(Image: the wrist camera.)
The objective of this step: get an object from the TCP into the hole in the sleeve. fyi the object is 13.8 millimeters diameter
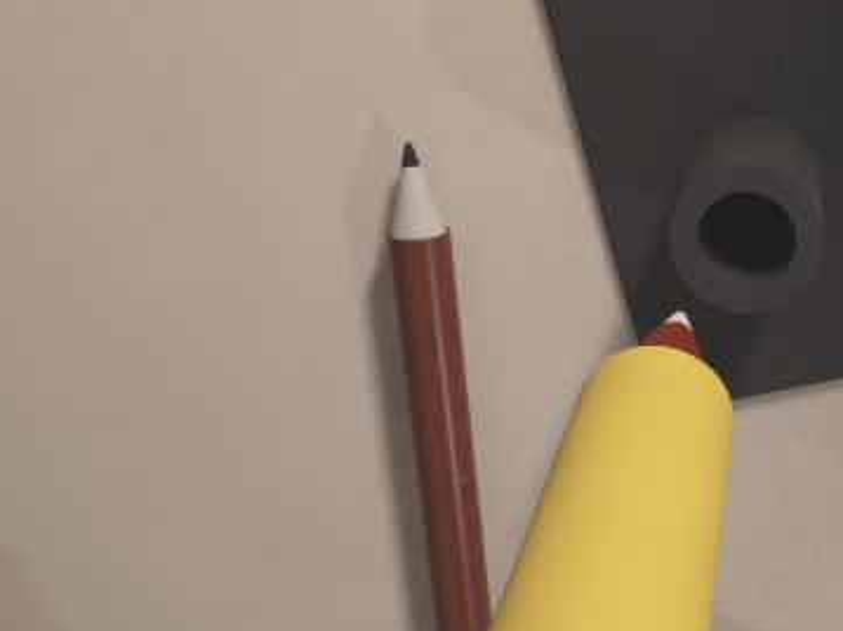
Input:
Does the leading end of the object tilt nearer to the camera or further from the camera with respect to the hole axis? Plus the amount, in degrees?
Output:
0°
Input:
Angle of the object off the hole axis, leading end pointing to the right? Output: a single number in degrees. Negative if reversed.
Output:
0
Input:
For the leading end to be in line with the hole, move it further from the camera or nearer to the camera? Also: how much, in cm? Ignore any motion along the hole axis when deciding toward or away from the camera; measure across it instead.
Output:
Further, 0.6 cm
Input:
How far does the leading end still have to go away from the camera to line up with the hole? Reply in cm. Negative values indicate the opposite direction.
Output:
0.6
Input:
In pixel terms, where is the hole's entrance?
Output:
(746, 240)
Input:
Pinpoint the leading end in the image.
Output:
(679, 318)
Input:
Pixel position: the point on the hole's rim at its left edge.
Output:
(696, 230)
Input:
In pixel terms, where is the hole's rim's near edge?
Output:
(755, 192)
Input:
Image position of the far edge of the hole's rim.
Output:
(736, 287)
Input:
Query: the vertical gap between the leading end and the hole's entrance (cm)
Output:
5.4 cm
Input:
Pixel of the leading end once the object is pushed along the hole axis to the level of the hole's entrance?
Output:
(712, 189)
